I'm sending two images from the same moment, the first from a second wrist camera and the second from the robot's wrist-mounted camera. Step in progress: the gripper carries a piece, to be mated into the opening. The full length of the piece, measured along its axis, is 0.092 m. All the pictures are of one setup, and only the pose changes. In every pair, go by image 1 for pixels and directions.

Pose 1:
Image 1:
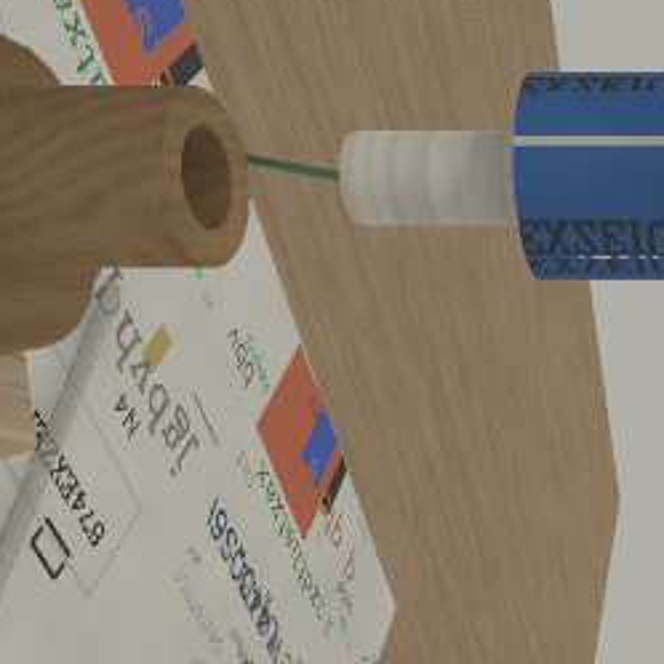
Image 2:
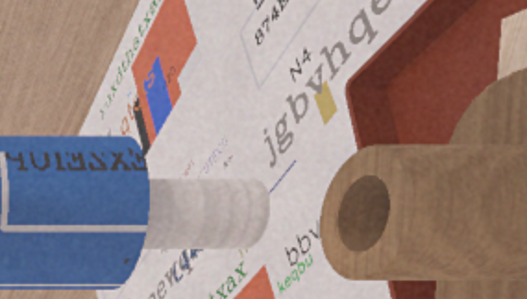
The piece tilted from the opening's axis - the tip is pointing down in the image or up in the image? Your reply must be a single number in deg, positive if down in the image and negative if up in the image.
0
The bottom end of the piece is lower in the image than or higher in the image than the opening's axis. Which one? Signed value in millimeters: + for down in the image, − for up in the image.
0.0
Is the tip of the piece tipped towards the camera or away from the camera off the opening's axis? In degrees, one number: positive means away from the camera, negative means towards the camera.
0
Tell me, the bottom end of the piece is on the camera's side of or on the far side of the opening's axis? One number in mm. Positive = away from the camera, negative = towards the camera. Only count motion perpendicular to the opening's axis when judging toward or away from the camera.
0.0
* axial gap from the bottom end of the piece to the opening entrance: 16.4 mm

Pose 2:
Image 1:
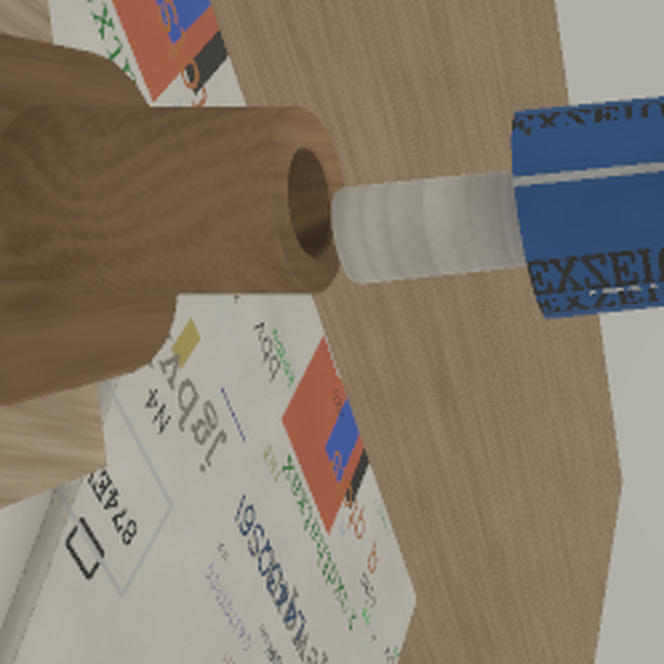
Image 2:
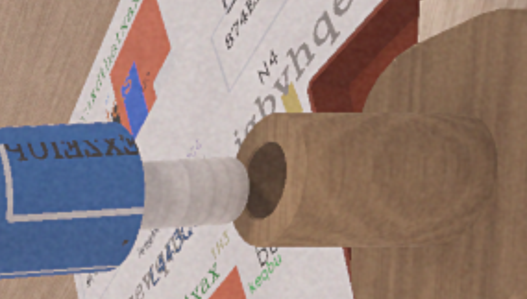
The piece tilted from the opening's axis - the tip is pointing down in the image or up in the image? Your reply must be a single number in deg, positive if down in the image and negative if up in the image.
6
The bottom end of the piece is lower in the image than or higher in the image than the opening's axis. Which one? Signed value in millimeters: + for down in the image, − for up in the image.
3.6
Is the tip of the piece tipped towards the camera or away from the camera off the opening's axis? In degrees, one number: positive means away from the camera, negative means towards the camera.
-4
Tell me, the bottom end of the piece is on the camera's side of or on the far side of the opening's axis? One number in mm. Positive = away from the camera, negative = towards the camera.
0.9
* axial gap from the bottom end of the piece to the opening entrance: 3.3 mm

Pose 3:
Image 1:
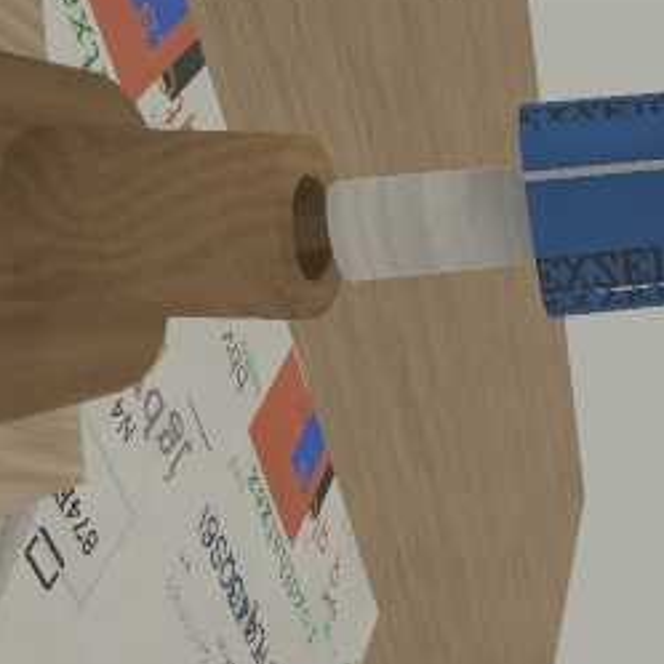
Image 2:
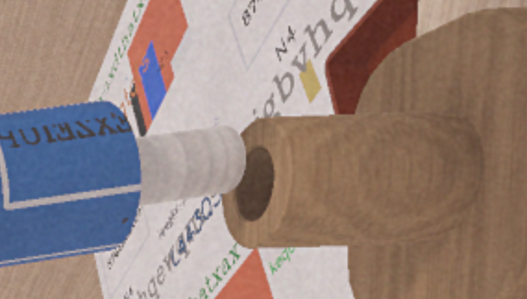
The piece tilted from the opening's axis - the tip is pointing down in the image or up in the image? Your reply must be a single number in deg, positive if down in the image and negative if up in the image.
7
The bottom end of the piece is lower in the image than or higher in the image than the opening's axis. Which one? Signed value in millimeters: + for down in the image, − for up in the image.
0.3
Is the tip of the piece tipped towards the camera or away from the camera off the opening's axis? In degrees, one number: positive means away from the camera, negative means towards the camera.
-7
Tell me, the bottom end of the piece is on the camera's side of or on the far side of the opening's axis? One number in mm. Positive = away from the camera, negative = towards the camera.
-3.9
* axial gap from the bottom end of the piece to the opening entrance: 4.2 mm

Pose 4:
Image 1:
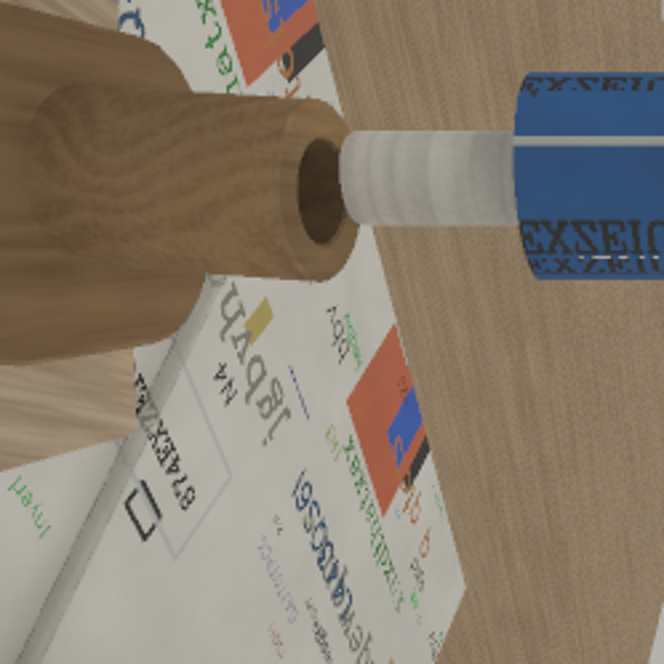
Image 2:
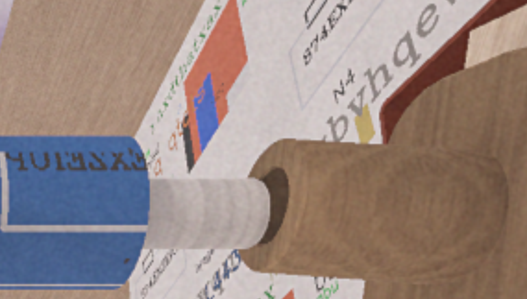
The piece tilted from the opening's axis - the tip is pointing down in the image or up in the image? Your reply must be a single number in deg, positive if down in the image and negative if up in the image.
4
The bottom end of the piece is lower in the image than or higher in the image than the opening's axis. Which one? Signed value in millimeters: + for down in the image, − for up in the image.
-1.7
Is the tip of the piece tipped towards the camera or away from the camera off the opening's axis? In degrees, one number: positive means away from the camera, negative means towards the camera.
-4
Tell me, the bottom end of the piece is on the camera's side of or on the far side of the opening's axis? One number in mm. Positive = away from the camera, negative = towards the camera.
1.6
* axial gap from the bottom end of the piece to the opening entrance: 3.0 mm

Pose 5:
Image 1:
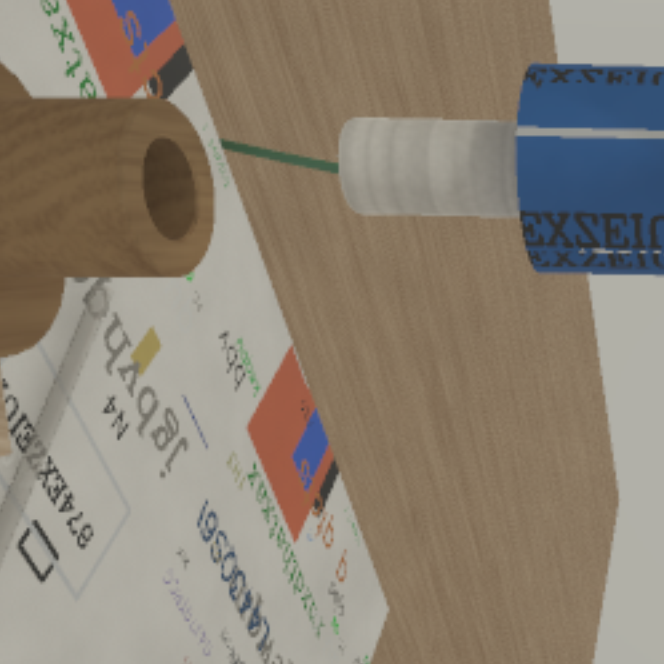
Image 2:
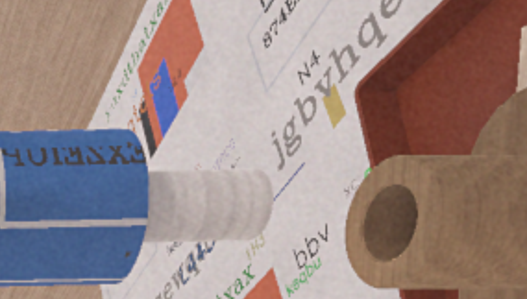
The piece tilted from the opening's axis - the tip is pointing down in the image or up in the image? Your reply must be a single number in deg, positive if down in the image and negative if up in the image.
-1
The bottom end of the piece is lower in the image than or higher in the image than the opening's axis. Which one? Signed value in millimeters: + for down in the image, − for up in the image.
-2.5
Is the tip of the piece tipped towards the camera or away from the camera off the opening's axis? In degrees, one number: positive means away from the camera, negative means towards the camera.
-1
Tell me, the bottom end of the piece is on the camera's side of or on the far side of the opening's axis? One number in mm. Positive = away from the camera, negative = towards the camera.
-2.3
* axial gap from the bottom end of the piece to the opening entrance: 21.6 mm
